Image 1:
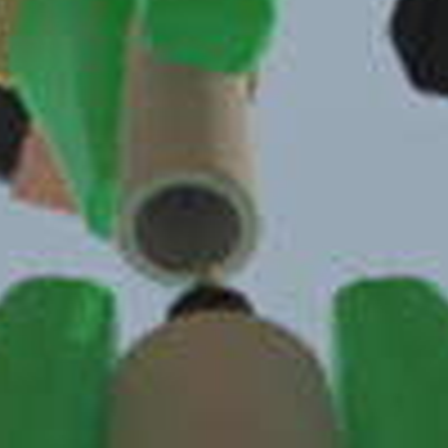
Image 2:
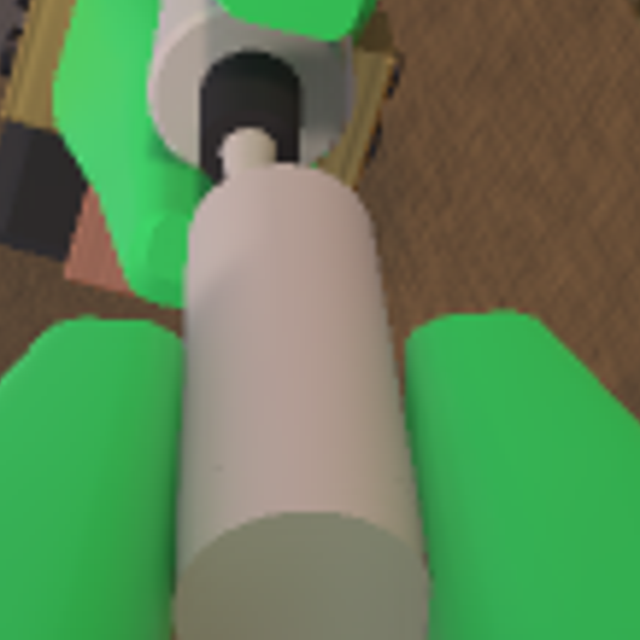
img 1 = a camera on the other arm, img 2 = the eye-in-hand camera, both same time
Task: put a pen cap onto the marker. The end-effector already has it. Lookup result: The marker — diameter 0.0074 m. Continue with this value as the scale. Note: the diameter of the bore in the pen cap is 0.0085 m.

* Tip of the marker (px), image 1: (206, 276)
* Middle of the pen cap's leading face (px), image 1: (186, 230)
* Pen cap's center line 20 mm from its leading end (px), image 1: (185, 123)
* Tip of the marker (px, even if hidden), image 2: (247, 195)
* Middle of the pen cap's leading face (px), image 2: (280, 243)
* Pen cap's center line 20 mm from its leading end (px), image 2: (290, 396)
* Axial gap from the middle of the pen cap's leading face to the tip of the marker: 3 mm
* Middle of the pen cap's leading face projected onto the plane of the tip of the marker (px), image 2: (280, 222)
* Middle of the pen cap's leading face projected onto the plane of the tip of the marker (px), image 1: (188, 248)

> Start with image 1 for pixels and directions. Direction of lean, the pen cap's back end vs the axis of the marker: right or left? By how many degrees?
1° right

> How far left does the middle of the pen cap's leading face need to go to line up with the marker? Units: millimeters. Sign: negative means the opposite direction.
-1

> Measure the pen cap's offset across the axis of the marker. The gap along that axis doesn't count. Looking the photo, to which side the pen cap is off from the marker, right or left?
Left

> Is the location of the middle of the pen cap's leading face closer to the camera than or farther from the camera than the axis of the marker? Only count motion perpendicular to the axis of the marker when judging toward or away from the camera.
Closer

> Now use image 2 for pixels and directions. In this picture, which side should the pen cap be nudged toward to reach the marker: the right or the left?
It should be nudged toward the left.
